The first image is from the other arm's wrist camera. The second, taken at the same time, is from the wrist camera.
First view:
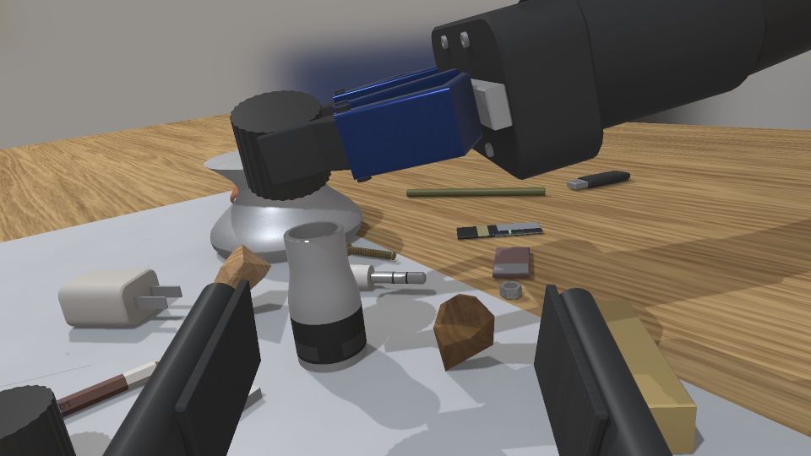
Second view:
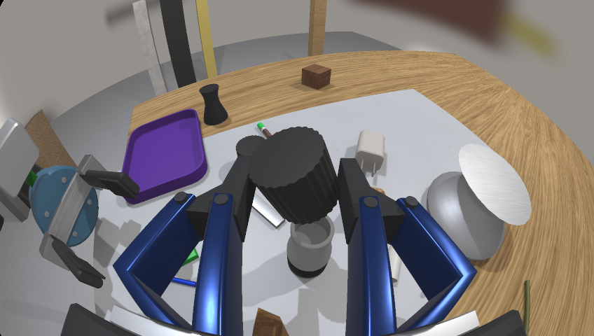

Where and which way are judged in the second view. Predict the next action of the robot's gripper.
Swing the grasped cap's back end 21 deg right and 3 deg away from the camera, pivoting on its lower end. Shift the grasped cap 4.7 mm right and 4.8 mm towards the camera. Then slide it straight on.
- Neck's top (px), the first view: [313, 230]
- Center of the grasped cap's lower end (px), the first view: [289, 176]
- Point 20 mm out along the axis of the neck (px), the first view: [305, 181]
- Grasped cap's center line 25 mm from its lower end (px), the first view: [277, 116]
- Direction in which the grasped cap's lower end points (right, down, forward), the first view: [0.04, 0.77, 0.64]
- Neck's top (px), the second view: [312, 227]
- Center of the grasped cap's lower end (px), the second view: [307, 194]
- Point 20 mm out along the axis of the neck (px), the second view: [315, 208]
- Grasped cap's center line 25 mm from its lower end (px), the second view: [286, 158]
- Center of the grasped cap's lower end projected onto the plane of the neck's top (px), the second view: [305, 219]
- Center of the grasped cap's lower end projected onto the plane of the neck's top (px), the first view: [299, 235]
